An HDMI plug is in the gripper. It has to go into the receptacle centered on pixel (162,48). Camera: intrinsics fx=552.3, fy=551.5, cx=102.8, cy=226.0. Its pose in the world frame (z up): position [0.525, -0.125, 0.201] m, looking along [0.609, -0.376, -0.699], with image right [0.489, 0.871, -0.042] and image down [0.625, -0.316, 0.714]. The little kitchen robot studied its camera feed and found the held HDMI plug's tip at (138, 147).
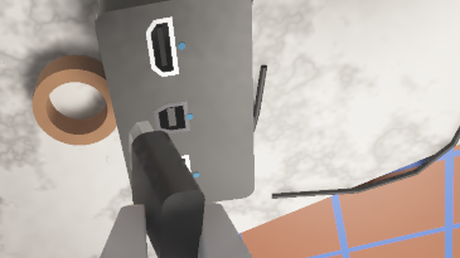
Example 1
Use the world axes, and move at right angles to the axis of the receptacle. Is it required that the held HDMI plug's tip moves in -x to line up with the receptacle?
Yes

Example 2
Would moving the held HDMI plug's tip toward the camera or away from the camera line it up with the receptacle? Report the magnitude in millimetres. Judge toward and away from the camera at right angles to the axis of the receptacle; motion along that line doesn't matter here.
Toward, 6 mm

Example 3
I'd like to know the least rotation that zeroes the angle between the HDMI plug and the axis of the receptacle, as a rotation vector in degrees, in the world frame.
[16, -4, 0]

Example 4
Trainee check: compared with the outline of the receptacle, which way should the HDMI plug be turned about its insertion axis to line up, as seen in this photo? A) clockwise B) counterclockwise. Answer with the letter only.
B

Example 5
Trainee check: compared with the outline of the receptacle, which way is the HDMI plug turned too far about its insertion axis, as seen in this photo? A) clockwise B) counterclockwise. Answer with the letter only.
A

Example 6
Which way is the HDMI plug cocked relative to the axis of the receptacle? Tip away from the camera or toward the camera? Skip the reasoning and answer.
Away

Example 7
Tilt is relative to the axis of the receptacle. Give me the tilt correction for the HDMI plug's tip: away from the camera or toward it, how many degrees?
Toward the camera, 3°

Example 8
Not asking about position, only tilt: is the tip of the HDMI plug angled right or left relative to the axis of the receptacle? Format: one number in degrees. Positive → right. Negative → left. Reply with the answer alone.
-16

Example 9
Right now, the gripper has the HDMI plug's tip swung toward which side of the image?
Left

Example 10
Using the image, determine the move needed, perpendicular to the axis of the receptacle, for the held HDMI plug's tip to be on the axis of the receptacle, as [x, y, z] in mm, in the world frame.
[-3.1, 8.8, 0.0]
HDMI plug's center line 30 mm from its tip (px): (180, 230)
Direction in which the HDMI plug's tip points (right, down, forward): [-0.23, -0.65, 0.73]
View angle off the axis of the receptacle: 28 degrees
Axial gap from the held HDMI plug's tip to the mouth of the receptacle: 35 mm
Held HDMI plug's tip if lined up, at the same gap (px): (166, 123)
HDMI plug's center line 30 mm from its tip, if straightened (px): (138, 240)
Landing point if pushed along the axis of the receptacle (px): (138, 71)
